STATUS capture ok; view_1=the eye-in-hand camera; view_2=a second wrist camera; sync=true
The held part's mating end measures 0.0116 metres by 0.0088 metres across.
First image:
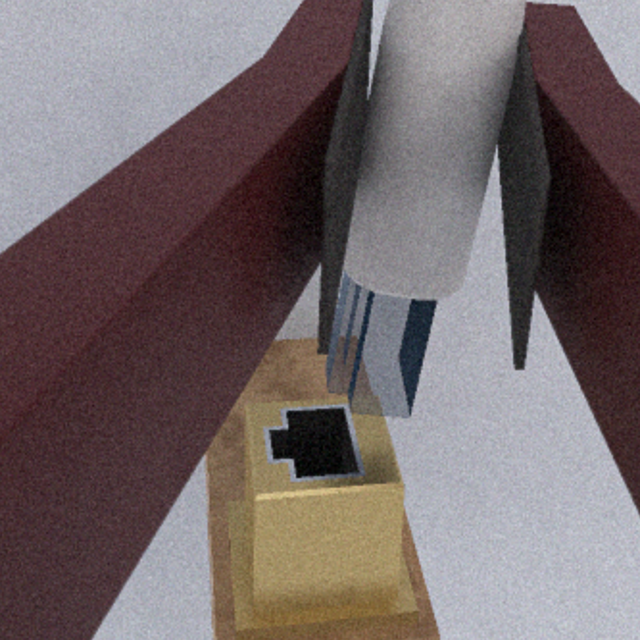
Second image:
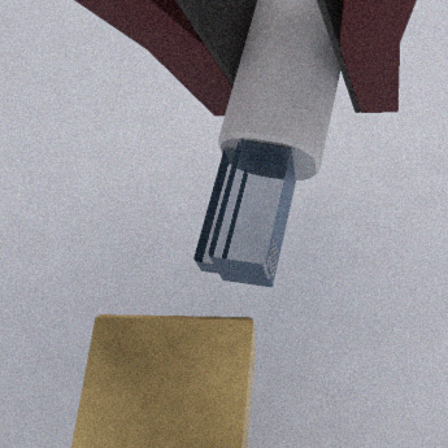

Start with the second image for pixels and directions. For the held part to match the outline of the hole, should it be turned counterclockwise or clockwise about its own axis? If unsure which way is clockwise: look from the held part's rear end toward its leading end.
counterclockwise
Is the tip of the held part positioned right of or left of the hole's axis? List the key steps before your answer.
Leading end at [241, 272], hole at [184, 329]
Gap along the axis ≈ 6.9 mm
Pushed straight in, it lands at [235, 330]
Its miss has a component of 51.8 px right
Scale that way ≈ 8.9 px/mm
Offset = 51.8 / 8.9 = 5.8 mm
Answer: right
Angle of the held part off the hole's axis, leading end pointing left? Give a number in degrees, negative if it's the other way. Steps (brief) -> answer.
Leading end at [241, 272]
30 mm back along its center line: [292, 62]
If it were straight, that would be at [263, 59]
The difference has a component of 29.7 px right
At about 7.31 px/mm, that's 29.7 / 7.31 = 4.1 mm
Its rear end leans asin(4.1 / 30) = 8° that way, so its leading end points left
Answer: 8
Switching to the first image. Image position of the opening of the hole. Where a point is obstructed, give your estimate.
[321, 441]
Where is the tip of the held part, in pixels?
[374, 385]
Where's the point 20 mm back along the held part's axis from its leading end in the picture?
[409, 226]
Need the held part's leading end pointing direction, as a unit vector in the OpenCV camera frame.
[-0.19, 0.91, 0.35]
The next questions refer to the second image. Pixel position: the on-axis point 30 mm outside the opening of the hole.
[214, 100]
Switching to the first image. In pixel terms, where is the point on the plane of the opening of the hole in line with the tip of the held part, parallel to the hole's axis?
[372, 436]
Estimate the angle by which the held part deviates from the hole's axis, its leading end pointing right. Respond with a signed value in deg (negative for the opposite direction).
-8
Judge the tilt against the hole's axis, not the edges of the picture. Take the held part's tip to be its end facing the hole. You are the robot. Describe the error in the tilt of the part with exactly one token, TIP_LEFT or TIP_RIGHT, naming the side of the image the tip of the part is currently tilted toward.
TIP_LEFT
